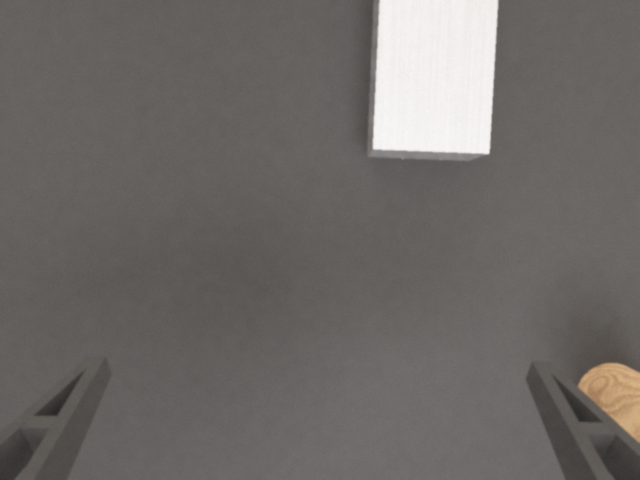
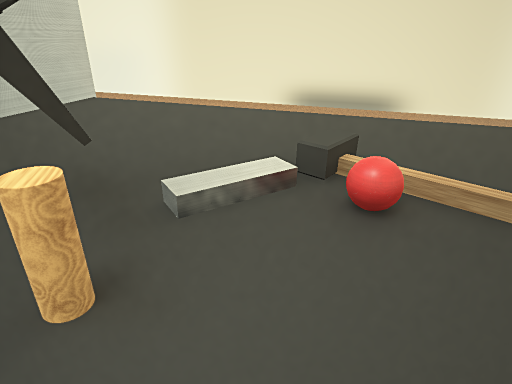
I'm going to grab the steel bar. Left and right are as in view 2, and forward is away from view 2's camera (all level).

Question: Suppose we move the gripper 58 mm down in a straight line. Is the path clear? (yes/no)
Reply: yes
